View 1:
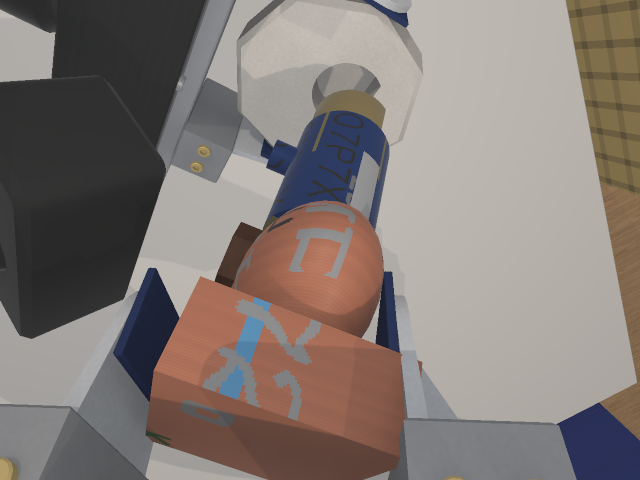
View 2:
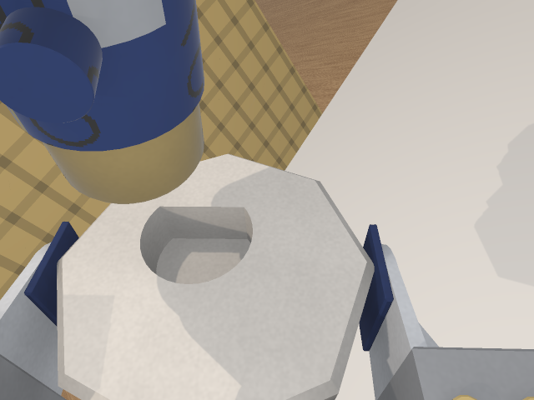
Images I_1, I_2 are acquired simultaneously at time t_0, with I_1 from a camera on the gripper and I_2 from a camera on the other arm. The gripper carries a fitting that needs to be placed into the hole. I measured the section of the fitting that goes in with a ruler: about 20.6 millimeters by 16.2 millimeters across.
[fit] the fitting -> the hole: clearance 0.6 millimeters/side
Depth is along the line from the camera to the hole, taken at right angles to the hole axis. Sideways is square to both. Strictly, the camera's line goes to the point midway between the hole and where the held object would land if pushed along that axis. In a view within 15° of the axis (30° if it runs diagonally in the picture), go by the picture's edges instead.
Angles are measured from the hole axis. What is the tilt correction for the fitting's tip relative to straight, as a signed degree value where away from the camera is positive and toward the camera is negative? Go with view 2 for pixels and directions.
-5°
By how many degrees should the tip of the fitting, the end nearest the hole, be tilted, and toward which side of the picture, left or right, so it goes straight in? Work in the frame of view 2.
2° to the right
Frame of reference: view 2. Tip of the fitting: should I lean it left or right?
Right.
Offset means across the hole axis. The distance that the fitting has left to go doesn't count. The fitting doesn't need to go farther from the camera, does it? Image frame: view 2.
No, it doesn't.
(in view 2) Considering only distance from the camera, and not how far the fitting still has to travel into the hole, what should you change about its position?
Move it closer to the camera
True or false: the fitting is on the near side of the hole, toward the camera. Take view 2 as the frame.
False
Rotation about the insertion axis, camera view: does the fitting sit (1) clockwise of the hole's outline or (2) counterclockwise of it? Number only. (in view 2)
2
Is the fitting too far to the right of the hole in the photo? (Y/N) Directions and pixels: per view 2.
N
